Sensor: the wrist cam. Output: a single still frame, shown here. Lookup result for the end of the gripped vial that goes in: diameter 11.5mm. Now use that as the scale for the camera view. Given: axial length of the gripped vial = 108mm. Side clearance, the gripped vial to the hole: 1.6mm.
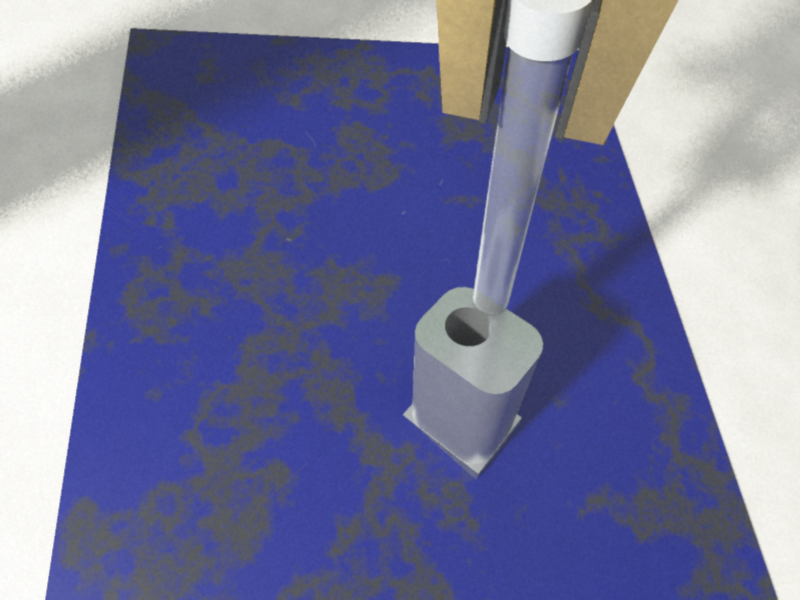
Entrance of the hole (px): [467, 326]
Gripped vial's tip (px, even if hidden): [490, 299]
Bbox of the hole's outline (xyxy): [444, 307, 491, 346]
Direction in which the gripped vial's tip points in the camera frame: [0.05, 0.48, 0.88]
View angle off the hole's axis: 32.3 degrees

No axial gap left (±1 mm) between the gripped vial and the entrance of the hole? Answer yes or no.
Yes
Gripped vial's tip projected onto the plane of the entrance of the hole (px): [490, 300]

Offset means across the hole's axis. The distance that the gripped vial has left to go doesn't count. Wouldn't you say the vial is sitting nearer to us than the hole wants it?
No

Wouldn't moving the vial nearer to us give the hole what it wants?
Yes

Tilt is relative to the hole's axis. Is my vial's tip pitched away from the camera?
Yes.

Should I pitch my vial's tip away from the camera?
No.

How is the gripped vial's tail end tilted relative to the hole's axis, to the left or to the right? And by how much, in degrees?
Left, 0.7 degrees

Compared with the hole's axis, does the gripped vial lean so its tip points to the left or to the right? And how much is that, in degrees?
Right, 0.7 degrees

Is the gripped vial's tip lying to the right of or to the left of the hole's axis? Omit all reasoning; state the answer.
Right

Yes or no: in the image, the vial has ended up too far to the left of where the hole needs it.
No
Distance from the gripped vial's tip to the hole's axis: 12.6 mm
